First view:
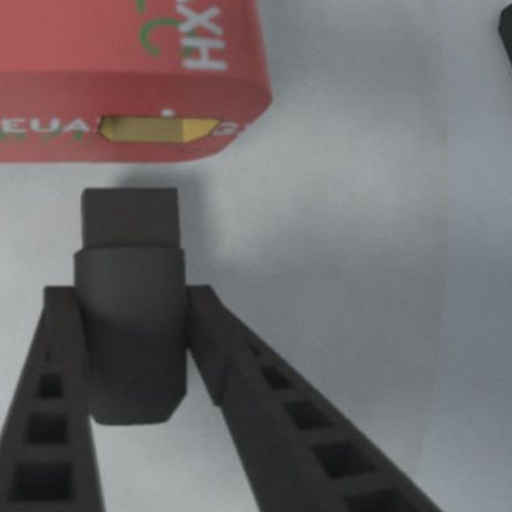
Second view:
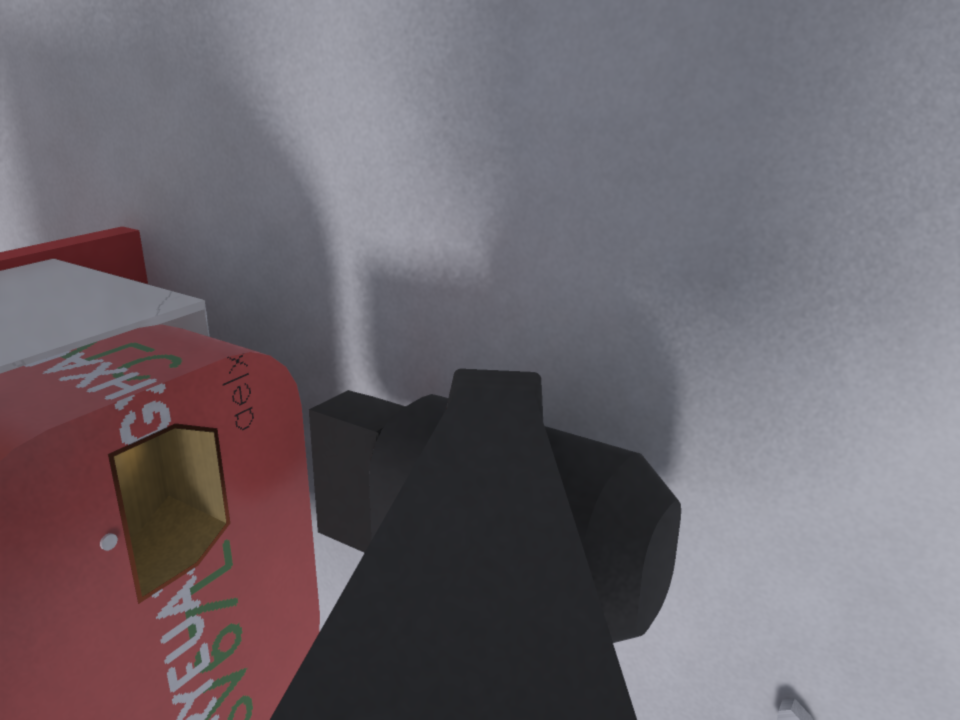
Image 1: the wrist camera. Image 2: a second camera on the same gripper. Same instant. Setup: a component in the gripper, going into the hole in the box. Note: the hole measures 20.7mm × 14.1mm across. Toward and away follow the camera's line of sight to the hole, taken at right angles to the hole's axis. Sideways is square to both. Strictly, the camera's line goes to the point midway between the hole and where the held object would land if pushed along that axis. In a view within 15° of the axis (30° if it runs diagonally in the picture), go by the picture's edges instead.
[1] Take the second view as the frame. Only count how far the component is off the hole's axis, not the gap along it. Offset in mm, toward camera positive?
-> -19.4 mm
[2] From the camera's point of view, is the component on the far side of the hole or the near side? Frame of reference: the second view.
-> The far side
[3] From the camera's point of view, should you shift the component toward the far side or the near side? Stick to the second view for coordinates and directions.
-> The near side
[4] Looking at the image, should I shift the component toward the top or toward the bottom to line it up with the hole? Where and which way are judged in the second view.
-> Shift it toward the bottom of the image.
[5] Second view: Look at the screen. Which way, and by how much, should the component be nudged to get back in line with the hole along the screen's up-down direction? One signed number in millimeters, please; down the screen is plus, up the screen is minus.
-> +15.0 mm
